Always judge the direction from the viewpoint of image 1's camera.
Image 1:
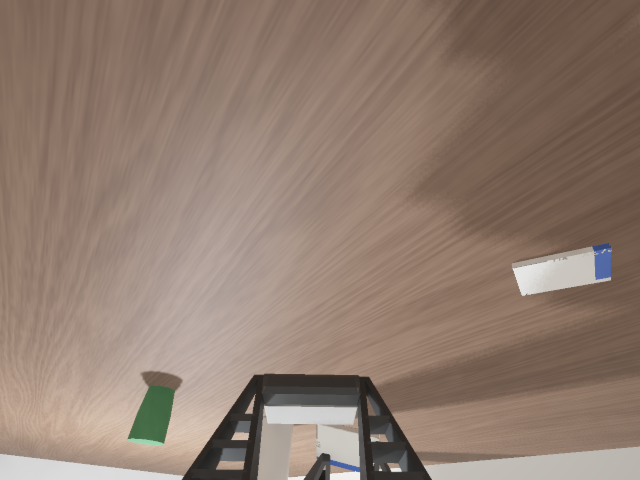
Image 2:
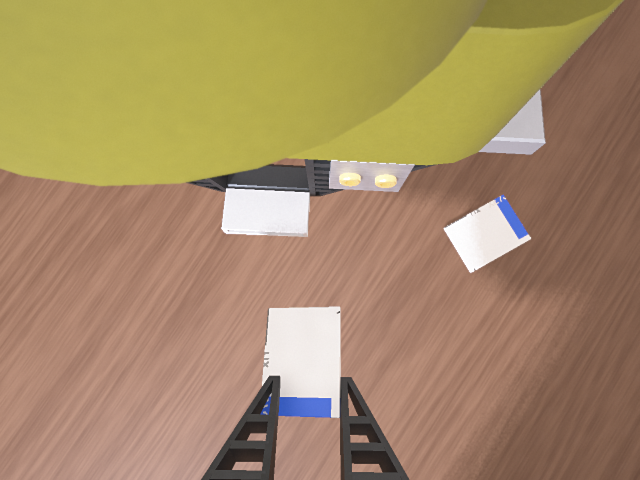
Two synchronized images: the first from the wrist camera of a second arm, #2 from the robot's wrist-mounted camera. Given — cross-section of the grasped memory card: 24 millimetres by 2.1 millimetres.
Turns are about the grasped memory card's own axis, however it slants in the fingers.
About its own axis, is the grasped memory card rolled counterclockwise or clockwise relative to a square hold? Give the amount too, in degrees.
clockwise, 14 deg

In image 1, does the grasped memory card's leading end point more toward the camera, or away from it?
toward
